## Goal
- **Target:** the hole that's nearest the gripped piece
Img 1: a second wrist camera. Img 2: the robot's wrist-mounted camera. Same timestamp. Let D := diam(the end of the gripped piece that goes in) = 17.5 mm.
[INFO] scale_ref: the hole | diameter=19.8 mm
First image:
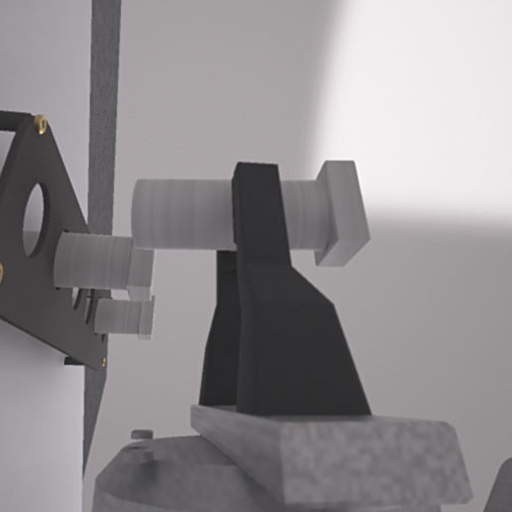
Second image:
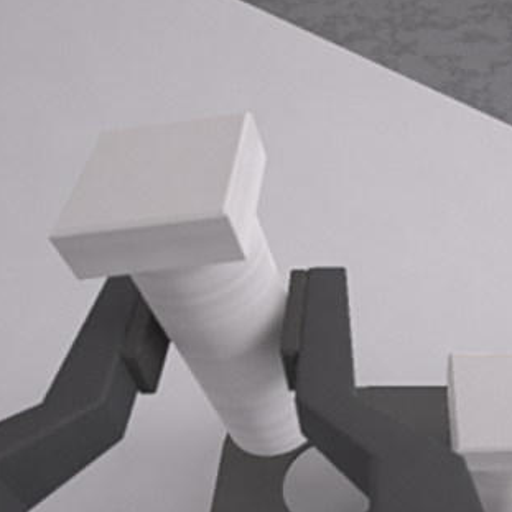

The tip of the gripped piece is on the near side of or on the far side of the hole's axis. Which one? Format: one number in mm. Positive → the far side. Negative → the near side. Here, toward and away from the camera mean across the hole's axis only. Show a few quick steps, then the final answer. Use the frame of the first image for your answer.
The first image: leading end at (138, 213), hole at (37, 219)
The second image: leading end at (276, 410), hole at (330, 480)
Let g be the gap along the axis, d the offset away from the first image's camera, and s the offset downward in the first image
s ≈ -3.3 mm
In the first image it looks 22.9 mm out along the axis: 0.95 g + 0.3 d = 22.9
In the second image it looks -7.3 mm across the axis (right is positive): 0.98 d + 0.19 s = -7.3
Solving: g = 26.3 mm, d = -6.8 mm
Answer: -6.8

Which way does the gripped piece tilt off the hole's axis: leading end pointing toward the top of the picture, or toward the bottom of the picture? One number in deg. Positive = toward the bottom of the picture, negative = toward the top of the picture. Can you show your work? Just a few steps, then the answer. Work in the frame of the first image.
Leading end at (138, 213)
50 mm back along its center line: (339, 215)
If it were straight, that would be at (331, 226)
The difference has a component of 11.3 px toward the top of the picture
At about 3.96 px/mm, that's 11.3 / 3.96 = 2.9 mm
Its tail end leans asin(2.9 / 50) = 3° that way, so its leading end points toward the bottom of the picture
Answer: 3

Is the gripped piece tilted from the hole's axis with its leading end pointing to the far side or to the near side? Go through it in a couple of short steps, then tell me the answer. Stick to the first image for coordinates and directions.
If it were straight, the gripped piece would be seen about 86° from end-on
It's seen about 79° from end-on
Its tail end leans 86 - 79 = 7° to the near side, so its leading end points to the far side
Answer: far side
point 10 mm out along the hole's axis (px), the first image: (77, 222)
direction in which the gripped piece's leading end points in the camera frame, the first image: [-1.00, -0.01, 0.02]
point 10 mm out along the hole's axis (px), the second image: (326, 456)
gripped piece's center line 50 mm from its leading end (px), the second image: (164, 184)
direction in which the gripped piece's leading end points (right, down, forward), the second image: [0.13, 0.67, 0.73]
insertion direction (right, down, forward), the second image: [-0.01, 0.68, 0.74]
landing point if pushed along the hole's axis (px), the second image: (293, 479)
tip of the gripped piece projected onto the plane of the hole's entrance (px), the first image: (30, 206)
